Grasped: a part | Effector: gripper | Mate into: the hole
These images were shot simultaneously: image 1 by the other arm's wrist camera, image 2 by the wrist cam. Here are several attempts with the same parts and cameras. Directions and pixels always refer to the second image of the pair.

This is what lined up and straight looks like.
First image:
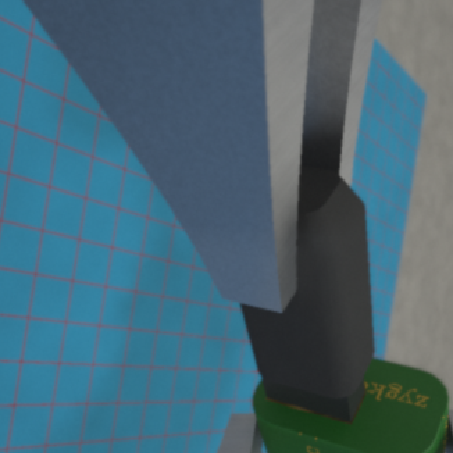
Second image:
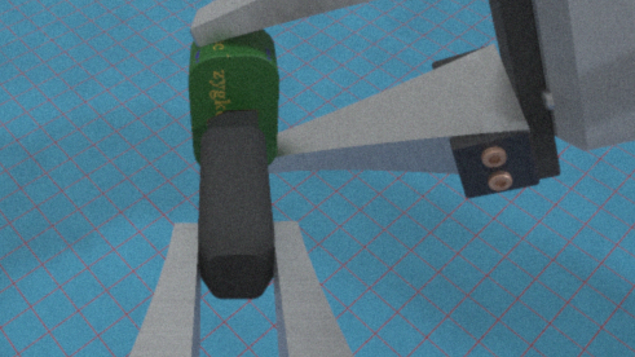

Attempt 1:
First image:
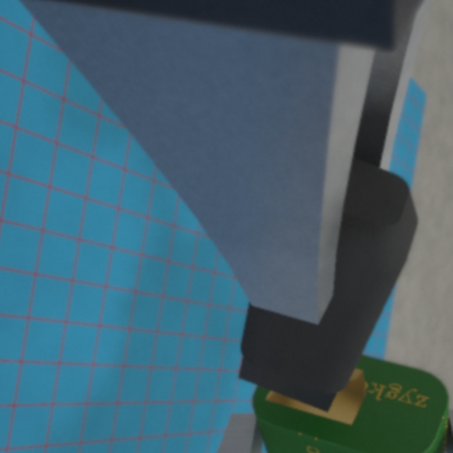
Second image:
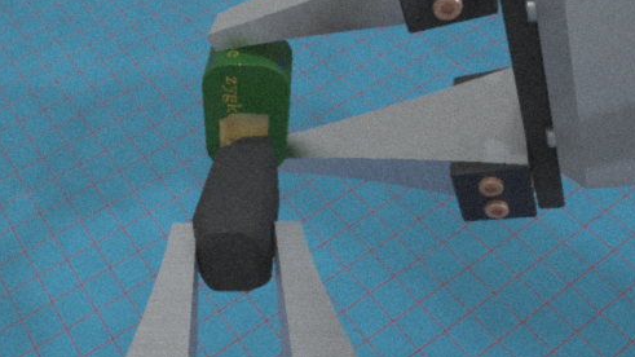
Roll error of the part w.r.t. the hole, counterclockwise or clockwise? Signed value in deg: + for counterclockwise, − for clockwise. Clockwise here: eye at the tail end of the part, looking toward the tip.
+7

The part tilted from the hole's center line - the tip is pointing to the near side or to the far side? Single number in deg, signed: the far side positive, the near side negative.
+20

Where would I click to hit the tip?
(250, 166)

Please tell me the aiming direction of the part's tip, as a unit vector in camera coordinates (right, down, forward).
[0.20, -0.42, 0.89]

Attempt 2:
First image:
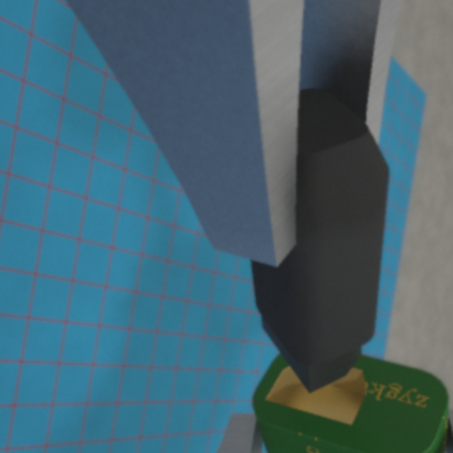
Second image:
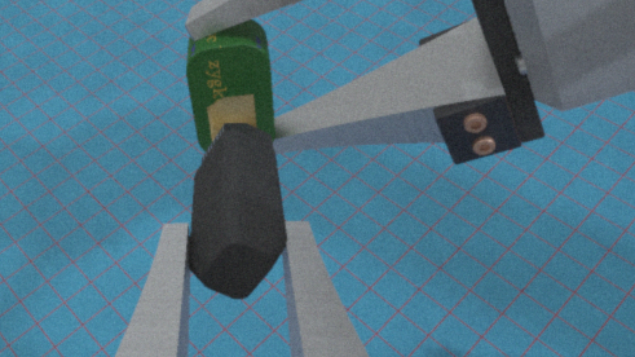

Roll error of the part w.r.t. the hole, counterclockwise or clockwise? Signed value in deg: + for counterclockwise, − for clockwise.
-36

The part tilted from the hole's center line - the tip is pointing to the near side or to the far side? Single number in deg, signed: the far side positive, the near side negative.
+6

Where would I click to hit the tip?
(233, 149)

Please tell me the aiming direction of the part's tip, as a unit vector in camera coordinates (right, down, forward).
[0.06, -0.56, 0.83]
